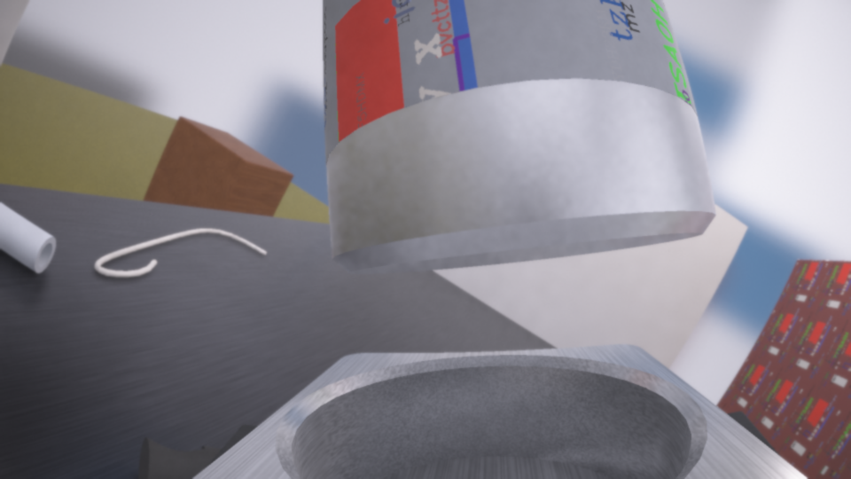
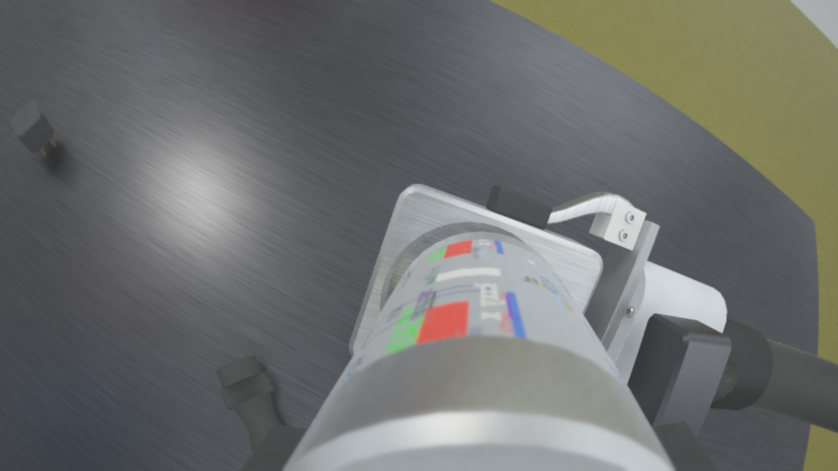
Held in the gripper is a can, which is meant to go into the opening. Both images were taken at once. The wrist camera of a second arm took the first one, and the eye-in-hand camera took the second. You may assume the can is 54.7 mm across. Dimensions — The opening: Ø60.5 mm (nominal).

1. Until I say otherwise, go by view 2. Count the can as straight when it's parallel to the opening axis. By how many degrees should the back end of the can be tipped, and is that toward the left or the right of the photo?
6°, toward the right.

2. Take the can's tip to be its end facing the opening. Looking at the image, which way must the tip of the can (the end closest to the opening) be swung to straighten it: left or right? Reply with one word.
left

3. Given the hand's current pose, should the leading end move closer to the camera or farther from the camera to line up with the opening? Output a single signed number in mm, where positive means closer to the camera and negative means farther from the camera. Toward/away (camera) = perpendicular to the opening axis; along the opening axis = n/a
-5

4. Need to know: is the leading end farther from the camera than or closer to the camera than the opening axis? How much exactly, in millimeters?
5 mm closer
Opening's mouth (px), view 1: [491, 410]
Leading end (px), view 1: [526, 257]
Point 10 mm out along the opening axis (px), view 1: [490, 348]
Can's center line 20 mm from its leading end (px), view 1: [509, 125]
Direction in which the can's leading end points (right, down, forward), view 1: [0.09, 0.99, -0.09]
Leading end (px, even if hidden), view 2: [479, 315]
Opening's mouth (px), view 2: [467, 308]
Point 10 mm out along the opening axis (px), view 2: [469, 317]
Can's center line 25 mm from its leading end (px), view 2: [480, 349]
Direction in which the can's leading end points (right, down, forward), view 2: [0.13, -0.18, 0.98]
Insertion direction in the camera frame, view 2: [0.02, -0.16, 0.99]
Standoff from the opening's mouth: 23 mm
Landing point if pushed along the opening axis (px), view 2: [472, 294]
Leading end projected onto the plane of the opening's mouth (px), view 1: [528, 409]

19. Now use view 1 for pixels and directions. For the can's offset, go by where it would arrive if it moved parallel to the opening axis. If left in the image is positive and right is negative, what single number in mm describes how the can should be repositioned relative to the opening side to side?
+6 mm

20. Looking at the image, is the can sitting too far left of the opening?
No
